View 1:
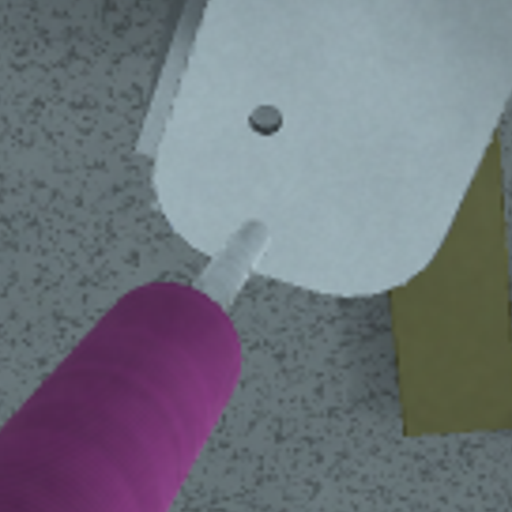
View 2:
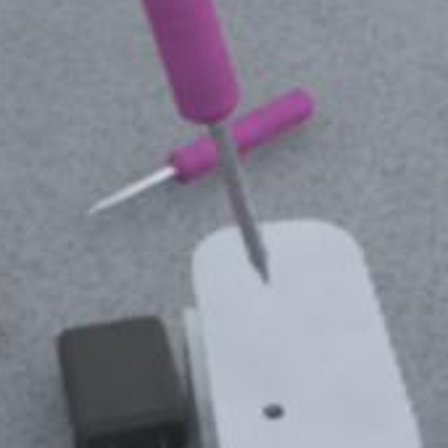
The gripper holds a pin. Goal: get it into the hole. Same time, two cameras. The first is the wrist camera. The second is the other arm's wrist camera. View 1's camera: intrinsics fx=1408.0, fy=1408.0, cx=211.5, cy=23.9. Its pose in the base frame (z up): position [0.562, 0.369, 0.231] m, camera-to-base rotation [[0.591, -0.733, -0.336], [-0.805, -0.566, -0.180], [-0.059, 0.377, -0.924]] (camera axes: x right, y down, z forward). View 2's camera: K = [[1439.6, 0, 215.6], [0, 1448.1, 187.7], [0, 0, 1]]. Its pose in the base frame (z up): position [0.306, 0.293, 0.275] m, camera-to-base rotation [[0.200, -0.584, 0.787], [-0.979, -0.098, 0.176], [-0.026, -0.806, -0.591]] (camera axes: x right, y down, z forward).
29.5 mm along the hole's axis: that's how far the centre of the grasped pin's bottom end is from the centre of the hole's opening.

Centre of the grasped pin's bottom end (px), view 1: [262, 223]
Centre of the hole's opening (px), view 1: [265, 120]
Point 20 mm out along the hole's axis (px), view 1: [261, 201]
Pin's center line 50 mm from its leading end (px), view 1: [119, 422]
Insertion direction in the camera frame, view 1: [0.06, -0.38, 0.92]
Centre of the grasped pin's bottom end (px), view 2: [267, 284]
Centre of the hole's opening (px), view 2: [273, 411]
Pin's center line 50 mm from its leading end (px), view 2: [188, 34]
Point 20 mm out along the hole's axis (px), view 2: [273, 333]
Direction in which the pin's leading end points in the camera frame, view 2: [0.28, 0.85, 0.44]
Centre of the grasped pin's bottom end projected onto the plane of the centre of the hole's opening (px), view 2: [268, 401]
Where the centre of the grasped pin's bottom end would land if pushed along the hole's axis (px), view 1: [268, 98]

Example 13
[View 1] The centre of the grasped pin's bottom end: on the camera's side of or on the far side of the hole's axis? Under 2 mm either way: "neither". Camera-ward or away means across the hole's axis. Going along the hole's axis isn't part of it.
Camera's side

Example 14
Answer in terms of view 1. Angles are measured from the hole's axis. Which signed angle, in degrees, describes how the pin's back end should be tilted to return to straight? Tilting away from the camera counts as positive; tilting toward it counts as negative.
+14°

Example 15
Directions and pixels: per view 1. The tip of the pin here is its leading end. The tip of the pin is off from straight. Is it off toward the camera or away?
away

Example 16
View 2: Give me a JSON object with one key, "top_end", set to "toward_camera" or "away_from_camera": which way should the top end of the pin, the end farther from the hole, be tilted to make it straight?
{"top_end": "toward_camera"}
